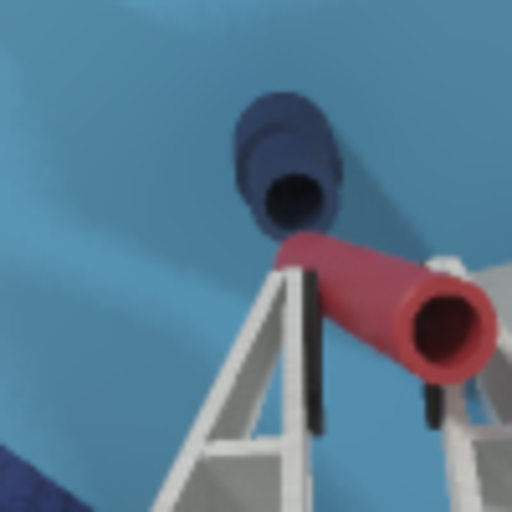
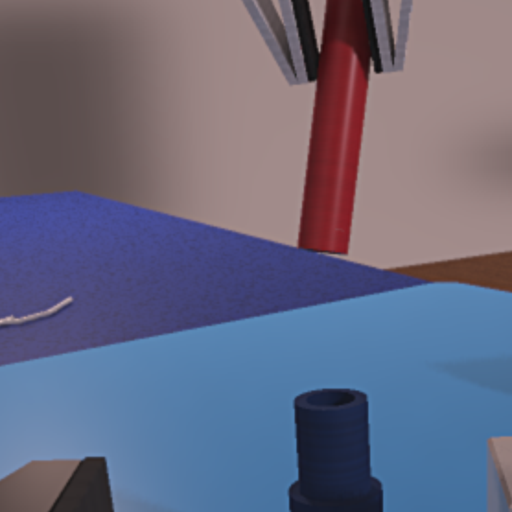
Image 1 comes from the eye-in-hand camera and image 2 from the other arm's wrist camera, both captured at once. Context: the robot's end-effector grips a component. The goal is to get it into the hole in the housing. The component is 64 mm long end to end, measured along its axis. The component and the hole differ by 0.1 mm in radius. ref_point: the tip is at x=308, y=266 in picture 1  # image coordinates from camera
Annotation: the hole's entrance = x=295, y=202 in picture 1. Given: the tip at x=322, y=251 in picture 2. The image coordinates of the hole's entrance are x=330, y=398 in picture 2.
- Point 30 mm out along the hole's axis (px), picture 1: x=309, y=270
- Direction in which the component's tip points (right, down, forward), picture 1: [-0.17, 0.04, 0.98]
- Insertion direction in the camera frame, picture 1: [-0.07, -0.21, 0.98]
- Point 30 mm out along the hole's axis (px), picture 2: x=321, y=230
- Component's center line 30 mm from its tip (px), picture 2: x=343, y=74
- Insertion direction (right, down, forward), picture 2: [0.04, 0.96, 0.27]
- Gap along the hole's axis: 27 mm
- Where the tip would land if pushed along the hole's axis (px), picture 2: x=330, y=399
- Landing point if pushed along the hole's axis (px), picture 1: x=296, y=206

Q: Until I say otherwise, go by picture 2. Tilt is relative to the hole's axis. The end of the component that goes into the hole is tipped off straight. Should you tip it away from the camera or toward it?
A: away

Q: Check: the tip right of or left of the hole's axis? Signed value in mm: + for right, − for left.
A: 0

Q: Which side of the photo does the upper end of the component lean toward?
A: The right.

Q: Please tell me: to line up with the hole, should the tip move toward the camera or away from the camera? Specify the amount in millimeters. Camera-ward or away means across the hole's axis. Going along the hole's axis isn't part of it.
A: Away, 1 mm
